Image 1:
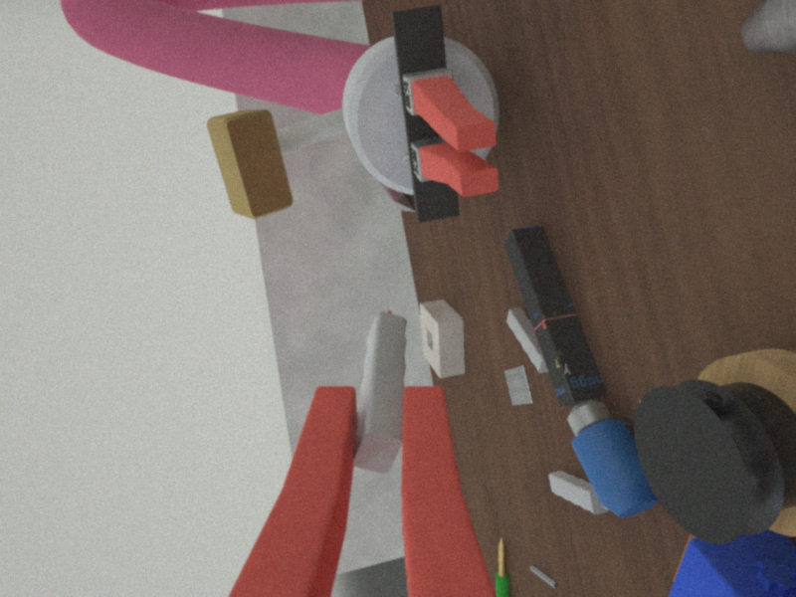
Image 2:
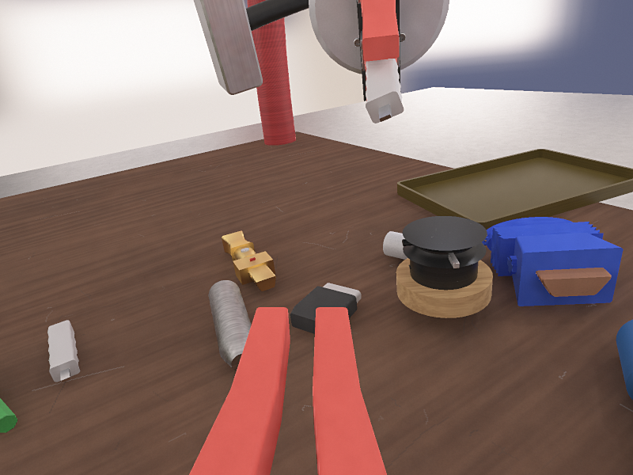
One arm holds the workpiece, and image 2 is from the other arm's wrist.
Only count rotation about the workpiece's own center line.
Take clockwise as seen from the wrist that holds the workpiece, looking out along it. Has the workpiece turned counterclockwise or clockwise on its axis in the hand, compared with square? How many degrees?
clockwise, 19°

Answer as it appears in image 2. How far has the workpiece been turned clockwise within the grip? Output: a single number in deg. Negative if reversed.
-19

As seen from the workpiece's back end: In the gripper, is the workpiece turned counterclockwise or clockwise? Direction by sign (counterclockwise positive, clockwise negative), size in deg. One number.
-19
